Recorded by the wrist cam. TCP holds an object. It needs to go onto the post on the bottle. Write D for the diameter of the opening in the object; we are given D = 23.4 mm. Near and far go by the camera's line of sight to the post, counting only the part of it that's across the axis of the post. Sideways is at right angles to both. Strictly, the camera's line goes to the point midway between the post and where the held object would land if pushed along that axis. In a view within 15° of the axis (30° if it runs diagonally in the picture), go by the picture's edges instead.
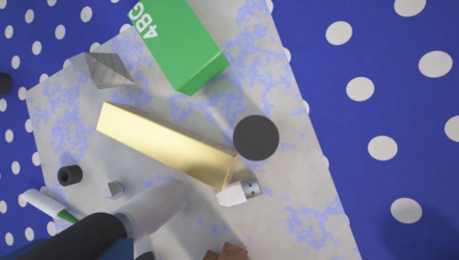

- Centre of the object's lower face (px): (101, 238)
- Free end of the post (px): (120, 229)
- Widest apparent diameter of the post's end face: 39 px
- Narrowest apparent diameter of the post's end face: 29 px
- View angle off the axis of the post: 53°
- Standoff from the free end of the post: 11 mm
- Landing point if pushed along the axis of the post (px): (120, 226)
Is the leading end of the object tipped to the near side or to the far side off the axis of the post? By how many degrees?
Far side, 13°
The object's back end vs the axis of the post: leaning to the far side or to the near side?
Near side
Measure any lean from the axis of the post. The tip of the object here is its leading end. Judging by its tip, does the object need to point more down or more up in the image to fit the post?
down
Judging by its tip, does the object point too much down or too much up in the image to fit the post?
up
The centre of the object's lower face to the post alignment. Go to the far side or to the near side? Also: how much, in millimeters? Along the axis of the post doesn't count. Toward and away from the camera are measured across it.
Far side, 1 mm
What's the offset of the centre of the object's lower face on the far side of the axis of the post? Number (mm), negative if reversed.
-1
